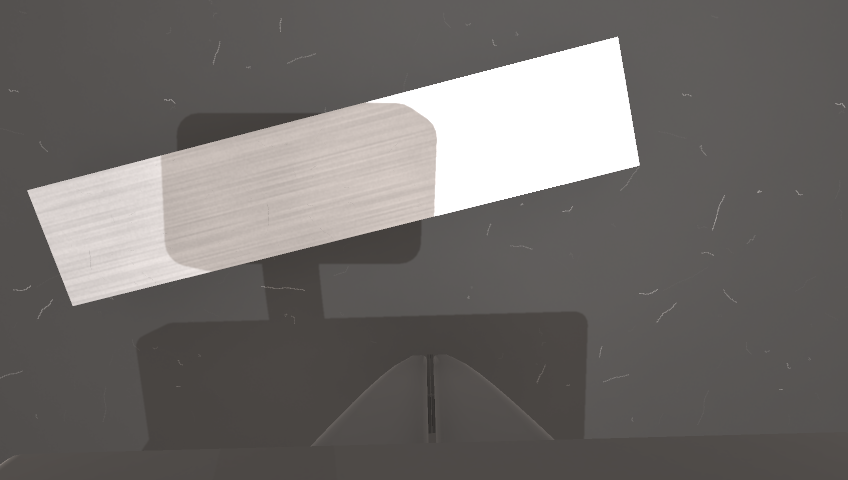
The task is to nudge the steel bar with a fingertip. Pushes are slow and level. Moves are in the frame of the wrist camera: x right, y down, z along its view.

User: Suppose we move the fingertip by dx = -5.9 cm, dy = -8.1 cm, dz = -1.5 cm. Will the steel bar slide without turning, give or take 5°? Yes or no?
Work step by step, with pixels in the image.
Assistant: The push goes from [430, 370] to [232, 113].
In the image, it goes mostly up.
The center of mass is at [338, 176].
The push's line passes left of the center of mass.
Pushing up, left of the center of mass, turns it clockwise.
Answer: No
